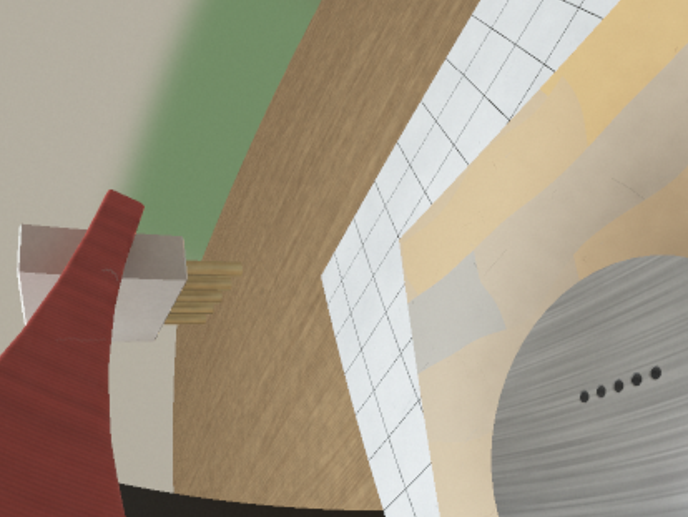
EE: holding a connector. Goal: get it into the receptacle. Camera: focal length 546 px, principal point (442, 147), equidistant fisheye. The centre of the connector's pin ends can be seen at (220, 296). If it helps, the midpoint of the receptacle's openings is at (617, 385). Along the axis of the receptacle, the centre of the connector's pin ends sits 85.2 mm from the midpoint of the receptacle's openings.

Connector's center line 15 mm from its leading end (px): (123, 294)
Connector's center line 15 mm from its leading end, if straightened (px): (125, 267)
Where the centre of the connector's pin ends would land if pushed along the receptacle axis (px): (594, 366)
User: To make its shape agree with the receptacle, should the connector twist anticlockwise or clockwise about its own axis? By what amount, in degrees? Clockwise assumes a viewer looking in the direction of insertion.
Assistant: Clockwise, 4 degrees
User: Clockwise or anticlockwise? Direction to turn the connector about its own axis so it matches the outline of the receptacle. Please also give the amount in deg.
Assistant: Clockwise, 4 degrees
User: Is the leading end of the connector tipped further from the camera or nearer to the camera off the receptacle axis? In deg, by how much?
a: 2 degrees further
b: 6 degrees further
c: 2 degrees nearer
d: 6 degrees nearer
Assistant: b
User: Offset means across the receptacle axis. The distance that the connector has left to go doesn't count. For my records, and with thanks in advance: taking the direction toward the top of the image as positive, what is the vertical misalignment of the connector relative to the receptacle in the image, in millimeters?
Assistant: +4 mm
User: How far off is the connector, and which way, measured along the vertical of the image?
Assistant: 4 mm toward the top
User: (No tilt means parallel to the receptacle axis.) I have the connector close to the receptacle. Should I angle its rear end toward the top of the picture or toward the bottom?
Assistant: Top
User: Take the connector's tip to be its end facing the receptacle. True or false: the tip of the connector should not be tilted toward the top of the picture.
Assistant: True
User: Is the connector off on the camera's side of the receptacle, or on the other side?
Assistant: the other side
